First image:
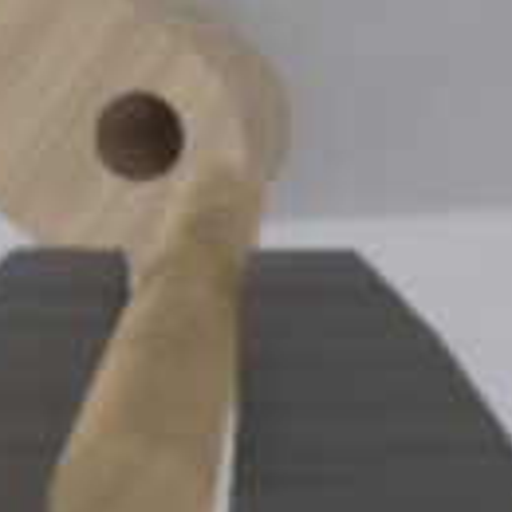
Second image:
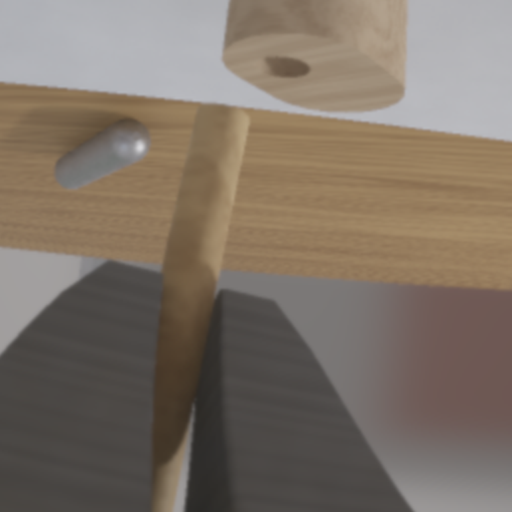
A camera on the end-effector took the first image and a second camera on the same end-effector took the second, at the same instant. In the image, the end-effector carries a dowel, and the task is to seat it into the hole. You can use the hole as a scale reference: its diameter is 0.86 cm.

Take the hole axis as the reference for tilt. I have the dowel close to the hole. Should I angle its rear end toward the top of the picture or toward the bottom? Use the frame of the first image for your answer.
Top
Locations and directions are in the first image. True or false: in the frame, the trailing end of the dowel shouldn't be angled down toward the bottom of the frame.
True
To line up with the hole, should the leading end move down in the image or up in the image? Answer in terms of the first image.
up
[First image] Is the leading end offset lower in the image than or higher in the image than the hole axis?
lower
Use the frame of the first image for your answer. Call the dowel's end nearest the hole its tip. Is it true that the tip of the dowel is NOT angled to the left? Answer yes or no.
no
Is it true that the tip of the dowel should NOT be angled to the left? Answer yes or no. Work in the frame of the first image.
yes
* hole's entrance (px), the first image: (139, 136)
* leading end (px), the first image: (218, 207)
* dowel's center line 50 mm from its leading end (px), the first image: (149, 446)
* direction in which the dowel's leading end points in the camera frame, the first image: [0.00, -0.14, 0.99]
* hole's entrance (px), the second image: (283, 67)
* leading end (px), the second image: (223, 115)
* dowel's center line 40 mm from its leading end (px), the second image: (163, 402)
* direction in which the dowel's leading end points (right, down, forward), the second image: [0.18, -0.92, 0.35]
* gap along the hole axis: 11.1 mm
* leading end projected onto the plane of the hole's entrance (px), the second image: (231, 43)
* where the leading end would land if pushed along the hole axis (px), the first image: (240, 190)
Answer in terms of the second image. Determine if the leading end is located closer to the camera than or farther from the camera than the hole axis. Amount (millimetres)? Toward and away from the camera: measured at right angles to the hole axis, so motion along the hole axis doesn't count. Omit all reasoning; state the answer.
closer, 6.9 mm
